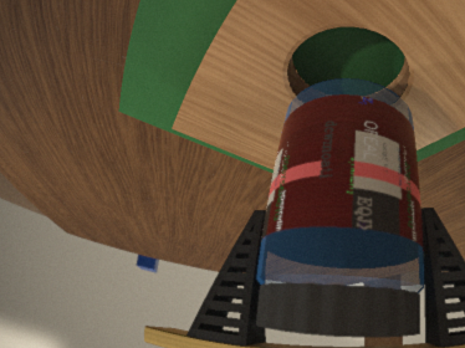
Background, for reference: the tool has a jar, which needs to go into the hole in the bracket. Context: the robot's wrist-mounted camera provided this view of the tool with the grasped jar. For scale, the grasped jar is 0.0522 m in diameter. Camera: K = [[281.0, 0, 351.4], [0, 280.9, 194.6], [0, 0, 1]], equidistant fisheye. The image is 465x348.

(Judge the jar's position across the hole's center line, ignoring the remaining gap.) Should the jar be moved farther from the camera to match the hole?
No
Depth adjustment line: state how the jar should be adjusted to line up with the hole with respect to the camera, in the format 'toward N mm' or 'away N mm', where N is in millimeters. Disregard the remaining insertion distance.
toward 7 mm
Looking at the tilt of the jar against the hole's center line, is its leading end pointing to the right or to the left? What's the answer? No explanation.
right
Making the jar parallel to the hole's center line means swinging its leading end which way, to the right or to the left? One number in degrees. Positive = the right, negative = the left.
-2
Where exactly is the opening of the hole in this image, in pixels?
[348, 79]
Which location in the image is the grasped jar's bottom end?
[349, 122]
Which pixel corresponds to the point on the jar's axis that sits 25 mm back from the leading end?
[346, 174]
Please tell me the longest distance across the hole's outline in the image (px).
122
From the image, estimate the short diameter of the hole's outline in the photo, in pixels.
91
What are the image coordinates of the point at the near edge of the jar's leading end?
[350, 79]
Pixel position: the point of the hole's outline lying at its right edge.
[408, 82]
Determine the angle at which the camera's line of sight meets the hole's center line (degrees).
41
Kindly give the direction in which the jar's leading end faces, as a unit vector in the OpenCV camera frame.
[0.04, -0.90, 0.44]
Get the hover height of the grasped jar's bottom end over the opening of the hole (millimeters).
20
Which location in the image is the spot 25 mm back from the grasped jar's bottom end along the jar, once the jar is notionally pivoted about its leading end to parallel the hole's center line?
[348, 175]
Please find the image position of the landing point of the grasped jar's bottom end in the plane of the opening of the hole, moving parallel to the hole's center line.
[349, 90]
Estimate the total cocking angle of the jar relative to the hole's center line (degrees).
2
